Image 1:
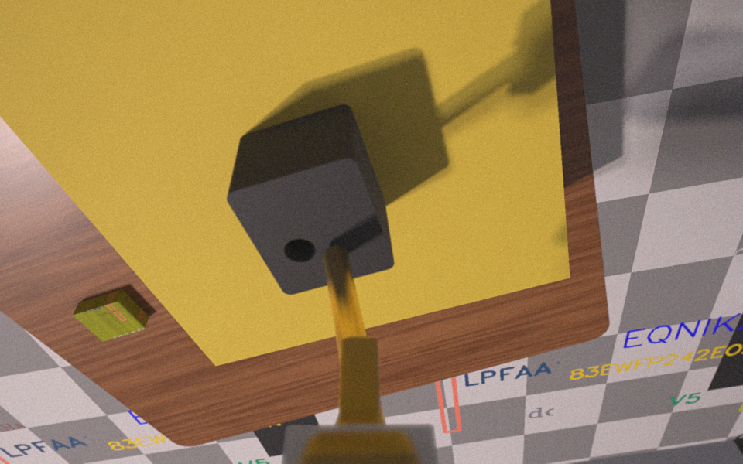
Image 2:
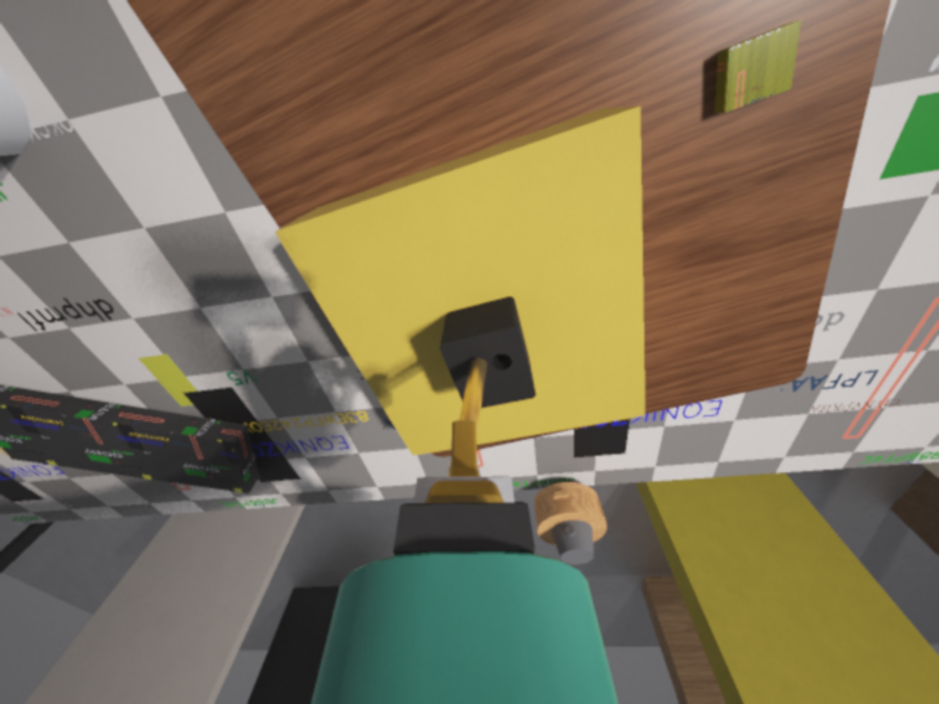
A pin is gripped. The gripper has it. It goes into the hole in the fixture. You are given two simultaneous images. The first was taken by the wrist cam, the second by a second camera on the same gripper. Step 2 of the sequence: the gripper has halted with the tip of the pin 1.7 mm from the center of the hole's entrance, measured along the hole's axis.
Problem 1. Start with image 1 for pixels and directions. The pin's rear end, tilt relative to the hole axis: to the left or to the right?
Right
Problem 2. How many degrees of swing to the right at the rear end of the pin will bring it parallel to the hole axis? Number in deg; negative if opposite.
-6
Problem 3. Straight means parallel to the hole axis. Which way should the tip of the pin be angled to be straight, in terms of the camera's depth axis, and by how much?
Toward the camera, 4°
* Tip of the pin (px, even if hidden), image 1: [335, 254]
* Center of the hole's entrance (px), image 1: [299, 250]
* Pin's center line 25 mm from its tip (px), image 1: [348, 321]
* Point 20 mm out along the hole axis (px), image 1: [297, 306]
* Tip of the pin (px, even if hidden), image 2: [479, 363]
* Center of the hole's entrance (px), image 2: [501, 362]
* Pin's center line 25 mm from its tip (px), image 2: [471, 408]
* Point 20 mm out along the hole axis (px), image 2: [503, 394]
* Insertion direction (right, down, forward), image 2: [0.04, -0.57, 0.82]
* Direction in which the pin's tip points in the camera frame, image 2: [0.14, -0.62, 0.77]
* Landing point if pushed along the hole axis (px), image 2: [479, 361]
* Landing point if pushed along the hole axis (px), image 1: [335, 249]
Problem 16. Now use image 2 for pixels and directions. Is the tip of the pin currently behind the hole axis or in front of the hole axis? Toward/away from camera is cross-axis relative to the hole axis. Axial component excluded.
In front
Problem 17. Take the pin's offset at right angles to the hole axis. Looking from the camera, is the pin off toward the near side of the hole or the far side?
Near side
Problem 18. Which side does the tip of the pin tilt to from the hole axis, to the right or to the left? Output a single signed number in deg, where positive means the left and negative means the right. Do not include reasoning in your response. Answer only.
-6
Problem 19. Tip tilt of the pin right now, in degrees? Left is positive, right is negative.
-6°
